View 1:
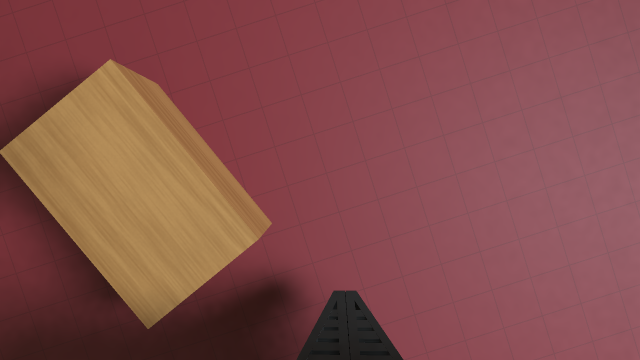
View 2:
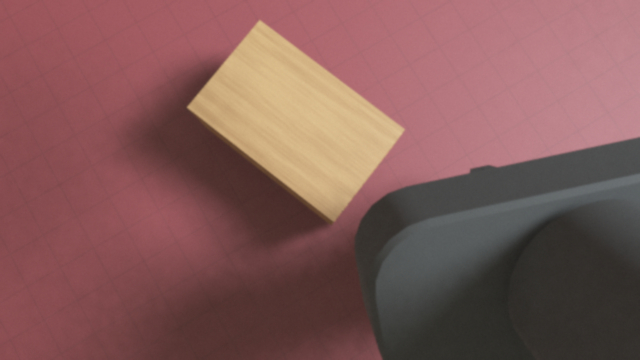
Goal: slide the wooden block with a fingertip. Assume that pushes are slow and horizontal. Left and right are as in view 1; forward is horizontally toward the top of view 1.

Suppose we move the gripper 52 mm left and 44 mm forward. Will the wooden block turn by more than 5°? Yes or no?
Yes

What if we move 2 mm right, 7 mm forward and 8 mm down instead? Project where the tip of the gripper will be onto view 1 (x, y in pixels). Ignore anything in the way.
(347, 277)

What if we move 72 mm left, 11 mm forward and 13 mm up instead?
(125, 283)

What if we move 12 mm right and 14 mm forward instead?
(378, 264)

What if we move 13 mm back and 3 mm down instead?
(343, 335)
